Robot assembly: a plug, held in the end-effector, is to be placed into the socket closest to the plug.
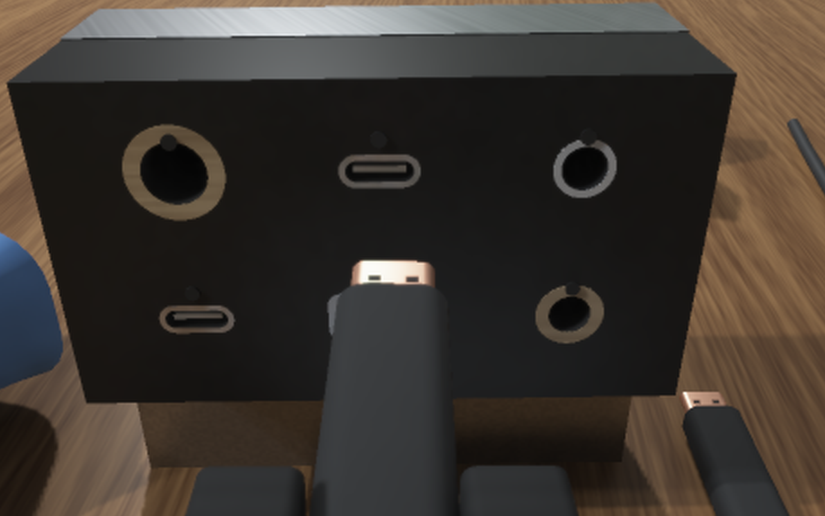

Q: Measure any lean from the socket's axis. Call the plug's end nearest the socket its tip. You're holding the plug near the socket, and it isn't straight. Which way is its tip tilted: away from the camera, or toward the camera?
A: toward
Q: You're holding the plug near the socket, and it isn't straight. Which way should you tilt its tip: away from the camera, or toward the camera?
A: away
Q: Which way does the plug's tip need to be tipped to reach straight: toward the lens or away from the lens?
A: Away from the lens, by 4°.
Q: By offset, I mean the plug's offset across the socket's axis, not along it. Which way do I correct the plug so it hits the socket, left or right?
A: left
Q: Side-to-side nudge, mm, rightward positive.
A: -2 mm
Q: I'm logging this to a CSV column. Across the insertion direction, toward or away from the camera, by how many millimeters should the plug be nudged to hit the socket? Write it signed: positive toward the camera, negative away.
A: 1
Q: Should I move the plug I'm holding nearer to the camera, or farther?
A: I should move it nearer.
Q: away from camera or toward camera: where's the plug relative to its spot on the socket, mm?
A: away from camera, 1 mm
